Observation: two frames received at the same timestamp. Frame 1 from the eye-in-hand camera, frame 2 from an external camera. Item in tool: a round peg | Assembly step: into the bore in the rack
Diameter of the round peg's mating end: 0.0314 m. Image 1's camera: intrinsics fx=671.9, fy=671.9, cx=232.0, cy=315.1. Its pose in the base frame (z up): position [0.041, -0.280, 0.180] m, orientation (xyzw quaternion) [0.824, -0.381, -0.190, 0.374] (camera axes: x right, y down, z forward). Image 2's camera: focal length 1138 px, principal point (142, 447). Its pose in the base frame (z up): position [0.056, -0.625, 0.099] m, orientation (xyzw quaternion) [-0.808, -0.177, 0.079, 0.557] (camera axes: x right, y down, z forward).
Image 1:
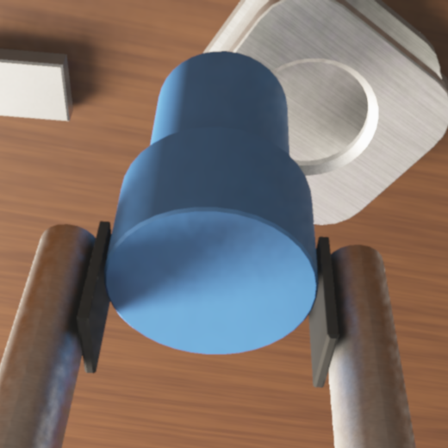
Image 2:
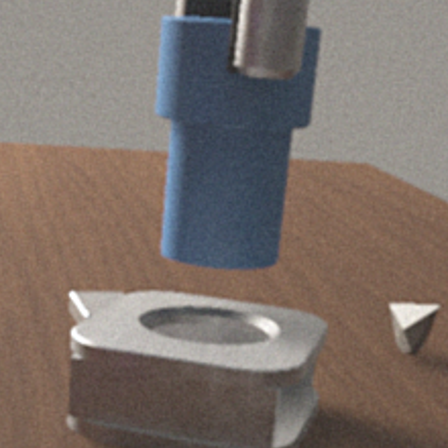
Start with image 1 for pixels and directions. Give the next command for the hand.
Move the round peg 0.0220 m right and 0.0115 m away from the camera. Then slide it straight in.
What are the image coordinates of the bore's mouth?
(309, 121)
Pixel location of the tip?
(222, 112)
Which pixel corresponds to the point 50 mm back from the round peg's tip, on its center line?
(213, 256)
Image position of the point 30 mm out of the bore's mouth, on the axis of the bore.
(315, 193)
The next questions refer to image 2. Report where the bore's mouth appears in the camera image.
(209, 324)
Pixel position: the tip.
(219, 256)
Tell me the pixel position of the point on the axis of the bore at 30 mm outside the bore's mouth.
(220, 204)
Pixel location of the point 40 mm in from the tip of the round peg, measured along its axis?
(234, 101)
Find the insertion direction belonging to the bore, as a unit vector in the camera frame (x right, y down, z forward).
[-0.07, 0.93, 0.37]
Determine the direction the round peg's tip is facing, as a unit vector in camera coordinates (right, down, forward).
[-0.07, 0.93, 0.37]
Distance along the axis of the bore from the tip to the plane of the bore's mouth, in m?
0.0123 m
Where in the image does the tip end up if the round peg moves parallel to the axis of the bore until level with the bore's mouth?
(215, 300)
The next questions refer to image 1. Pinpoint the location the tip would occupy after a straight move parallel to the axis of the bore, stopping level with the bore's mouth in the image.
(224, 84)
